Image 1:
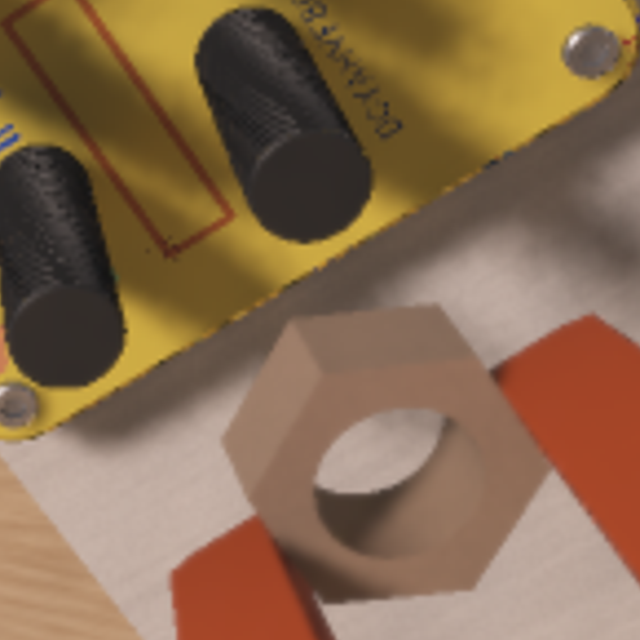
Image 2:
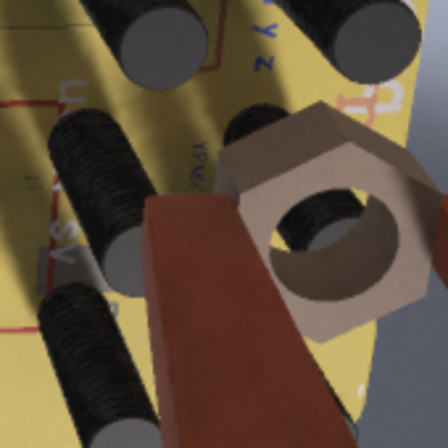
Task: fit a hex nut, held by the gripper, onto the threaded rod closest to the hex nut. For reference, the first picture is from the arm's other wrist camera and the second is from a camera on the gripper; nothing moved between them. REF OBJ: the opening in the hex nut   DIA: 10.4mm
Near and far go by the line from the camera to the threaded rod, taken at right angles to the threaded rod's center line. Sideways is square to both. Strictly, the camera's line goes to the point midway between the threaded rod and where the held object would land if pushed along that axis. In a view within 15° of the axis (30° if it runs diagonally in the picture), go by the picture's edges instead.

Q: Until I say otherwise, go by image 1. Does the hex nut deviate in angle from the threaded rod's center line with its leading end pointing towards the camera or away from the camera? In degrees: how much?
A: 1° away

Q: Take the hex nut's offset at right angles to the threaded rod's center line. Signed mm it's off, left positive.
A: 3.3 mm

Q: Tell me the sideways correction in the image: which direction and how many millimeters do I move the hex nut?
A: Right, 3.3 mm

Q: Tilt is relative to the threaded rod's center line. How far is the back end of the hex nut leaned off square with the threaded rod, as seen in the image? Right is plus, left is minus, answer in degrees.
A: 4°
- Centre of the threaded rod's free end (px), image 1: (310, 188)
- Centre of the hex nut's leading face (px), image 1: (362, 422)
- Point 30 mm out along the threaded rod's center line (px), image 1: (393, 363)
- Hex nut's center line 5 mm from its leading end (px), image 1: (383, 458)
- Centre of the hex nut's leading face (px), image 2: (306, 198)
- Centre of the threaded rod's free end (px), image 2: (164, 49)
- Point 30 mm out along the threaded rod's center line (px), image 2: (250, 175)
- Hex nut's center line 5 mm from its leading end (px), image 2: (322, 225)
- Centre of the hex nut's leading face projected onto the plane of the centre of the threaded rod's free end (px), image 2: (195, 48)
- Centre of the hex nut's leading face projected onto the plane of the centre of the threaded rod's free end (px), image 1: (273, 211)
